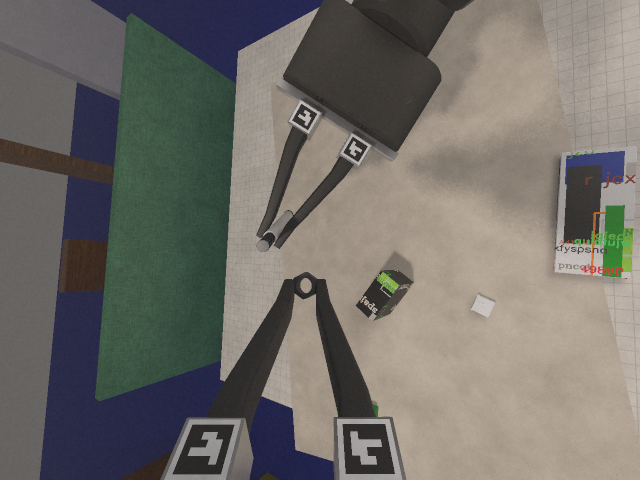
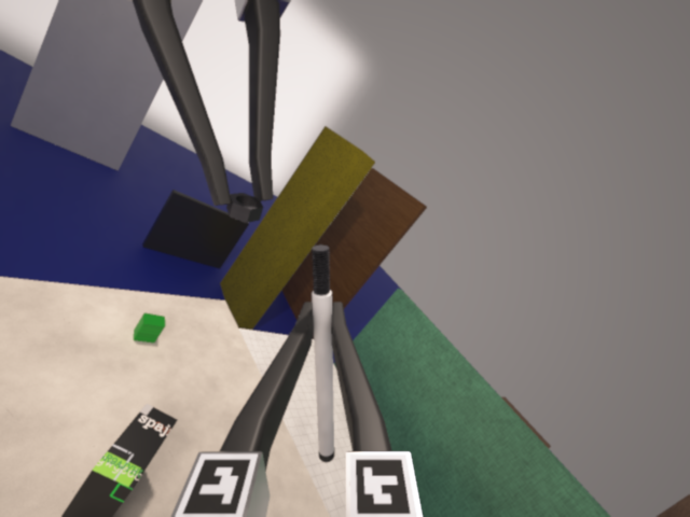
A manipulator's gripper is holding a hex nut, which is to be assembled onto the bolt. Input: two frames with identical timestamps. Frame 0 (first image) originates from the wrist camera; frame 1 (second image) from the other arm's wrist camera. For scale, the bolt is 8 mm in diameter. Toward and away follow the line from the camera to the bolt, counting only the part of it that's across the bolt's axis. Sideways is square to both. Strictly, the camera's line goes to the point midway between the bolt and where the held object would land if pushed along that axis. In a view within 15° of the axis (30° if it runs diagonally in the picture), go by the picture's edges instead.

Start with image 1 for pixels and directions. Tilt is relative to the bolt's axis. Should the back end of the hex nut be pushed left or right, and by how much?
Right, 21°
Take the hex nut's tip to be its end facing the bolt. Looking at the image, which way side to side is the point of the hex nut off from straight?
Right
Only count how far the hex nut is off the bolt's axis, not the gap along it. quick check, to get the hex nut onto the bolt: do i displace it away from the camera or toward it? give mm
toward the camera, 7 mm
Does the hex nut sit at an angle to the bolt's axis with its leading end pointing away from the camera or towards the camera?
Away
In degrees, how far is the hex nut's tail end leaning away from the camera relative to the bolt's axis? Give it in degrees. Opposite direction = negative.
-13
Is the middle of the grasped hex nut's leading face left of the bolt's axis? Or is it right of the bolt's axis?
Right
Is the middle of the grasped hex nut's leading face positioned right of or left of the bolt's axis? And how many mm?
Right, 33 mm
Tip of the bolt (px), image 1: (262, 246)
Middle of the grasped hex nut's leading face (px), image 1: (307, 285)
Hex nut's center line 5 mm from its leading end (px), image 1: (304, 285)
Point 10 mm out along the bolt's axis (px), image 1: (259, 250)
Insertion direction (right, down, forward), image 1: [0.01, -0.23, 0.97]
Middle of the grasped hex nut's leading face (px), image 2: (243, 214)
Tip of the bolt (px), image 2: (320, 247)
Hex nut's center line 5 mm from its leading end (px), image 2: (245, 204)
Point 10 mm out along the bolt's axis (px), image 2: (319, 225)
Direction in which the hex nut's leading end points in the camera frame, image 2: [-0.38, 0.79, 0.48]
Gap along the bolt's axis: 15 mm
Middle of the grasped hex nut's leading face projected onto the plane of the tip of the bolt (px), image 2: (246, 246)
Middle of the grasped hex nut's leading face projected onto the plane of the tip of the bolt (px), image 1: (308, 276)
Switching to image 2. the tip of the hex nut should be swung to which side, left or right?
right
